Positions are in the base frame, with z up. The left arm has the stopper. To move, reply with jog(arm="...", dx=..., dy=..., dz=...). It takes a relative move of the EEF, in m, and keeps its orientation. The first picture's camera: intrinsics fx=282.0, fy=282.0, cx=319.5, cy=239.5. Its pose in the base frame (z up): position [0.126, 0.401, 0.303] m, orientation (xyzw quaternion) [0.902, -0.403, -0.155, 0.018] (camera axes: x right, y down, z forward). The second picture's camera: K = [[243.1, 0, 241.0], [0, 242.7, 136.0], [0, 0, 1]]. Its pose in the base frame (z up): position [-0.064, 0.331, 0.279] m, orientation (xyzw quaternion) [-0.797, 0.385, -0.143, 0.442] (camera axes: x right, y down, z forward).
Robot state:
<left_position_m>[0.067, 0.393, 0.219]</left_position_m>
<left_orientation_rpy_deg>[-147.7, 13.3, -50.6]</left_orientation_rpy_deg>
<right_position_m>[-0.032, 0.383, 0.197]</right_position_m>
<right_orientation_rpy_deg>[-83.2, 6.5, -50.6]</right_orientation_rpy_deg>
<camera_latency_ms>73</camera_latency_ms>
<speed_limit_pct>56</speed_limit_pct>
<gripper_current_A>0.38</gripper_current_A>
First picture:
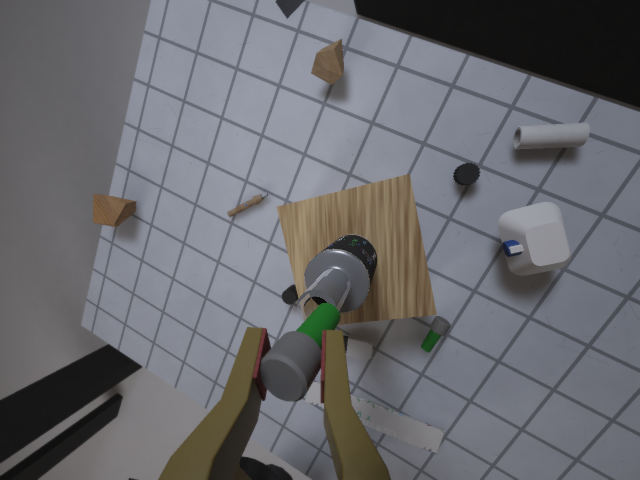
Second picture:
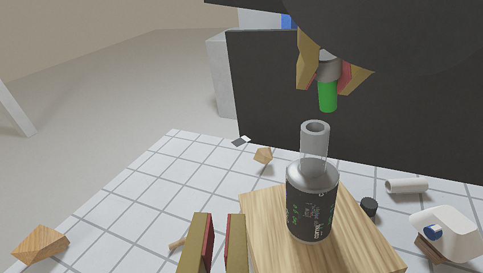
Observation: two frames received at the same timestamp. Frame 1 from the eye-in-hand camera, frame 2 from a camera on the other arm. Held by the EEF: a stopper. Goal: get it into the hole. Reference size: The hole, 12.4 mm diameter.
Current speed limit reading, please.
56%

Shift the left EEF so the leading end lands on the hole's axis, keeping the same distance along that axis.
jog(arm="left", dx=-0.008, dy=0.004, dz=0.000)

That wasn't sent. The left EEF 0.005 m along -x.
jog(arm="left", dx=-0.005, dy=0.000, dz=0.000)
